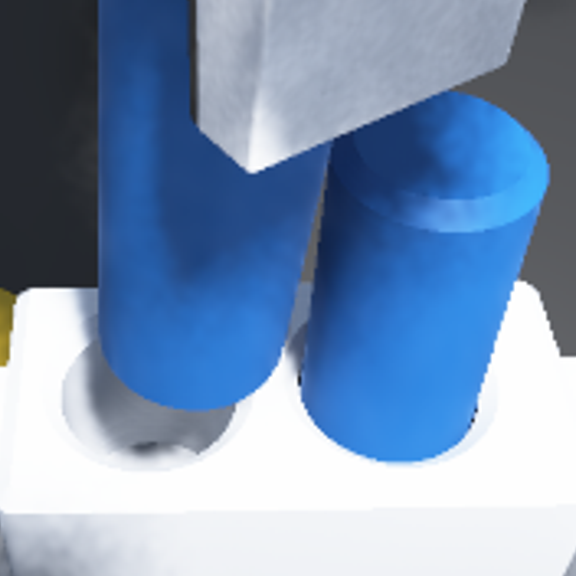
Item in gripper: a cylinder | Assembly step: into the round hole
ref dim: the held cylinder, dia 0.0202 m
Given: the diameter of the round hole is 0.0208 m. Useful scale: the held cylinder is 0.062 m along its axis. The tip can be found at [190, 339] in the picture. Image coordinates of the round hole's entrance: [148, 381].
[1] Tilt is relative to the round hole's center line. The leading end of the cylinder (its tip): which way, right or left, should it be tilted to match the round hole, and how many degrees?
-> Right, 3°

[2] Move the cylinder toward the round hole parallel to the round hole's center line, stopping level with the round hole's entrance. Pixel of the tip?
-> [190, 386]

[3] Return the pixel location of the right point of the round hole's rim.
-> [237, 380]

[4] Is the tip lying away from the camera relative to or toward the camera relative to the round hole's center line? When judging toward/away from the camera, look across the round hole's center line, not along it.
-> toward

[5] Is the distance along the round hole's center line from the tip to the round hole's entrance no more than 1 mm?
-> no

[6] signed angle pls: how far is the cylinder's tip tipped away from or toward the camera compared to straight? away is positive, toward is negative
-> +6°

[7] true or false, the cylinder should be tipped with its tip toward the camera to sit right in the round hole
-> true

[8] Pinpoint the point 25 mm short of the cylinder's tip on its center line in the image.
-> [208, 187]

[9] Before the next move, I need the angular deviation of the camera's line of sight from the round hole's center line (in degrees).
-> 38°

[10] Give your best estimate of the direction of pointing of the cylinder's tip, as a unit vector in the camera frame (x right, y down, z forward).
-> [-0.05, 0.63, 0.78]

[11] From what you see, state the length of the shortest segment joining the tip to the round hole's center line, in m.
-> 0.0049 m
